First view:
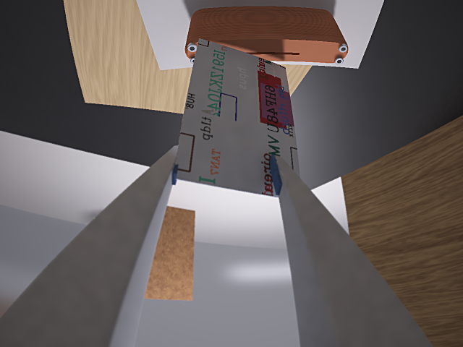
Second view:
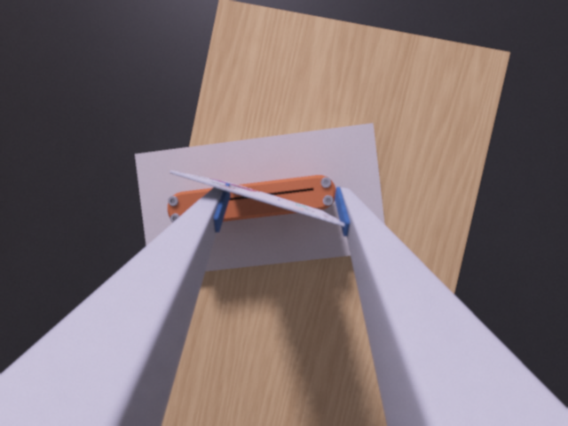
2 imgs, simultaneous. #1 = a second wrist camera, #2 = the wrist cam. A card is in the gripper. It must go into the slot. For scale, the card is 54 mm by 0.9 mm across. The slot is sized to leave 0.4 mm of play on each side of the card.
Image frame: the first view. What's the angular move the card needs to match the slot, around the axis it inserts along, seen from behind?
24 degrees counterclockwise

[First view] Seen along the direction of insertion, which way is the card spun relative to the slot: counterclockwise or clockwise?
It's spun clockwise.

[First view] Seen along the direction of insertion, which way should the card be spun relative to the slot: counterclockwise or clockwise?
It should be spun counterclockwise.

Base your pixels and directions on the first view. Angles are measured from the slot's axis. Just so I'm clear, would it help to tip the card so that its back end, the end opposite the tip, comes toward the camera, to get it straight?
No

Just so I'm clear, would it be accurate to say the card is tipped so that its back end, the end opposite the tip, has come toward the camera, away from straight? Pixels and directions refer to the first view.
Yes

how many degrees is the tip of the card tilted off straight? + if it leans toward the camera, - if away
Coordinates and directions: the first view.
-3°

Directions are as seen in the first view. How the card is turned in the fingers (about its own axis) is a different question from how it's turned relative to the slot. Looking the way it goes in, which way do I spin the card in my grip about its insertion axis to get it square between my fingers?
Counterclockwise

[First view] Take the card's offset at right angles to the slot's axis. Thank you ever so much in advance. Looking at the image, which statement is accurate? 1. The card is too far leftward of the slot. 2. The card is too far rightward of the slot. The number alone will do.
1

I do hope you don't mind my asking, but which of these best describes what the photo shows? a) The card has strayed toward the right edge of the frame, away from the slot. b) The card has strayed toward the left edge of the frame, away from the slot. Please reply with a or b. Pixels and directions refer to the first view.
b

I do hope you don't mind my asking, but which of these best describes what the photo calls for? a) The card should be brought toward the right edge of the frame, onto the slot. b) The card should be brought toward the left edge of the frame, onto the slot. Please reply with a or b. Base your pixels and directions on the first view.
a

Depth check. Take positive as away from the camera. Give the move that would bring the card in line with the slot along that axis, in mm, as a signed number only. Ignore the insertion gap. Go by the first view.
+2.2

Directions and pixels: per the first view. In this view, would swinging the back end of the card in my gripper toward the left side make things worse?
Yes

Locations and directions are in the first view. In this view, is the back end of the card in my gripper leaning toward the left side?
Yes
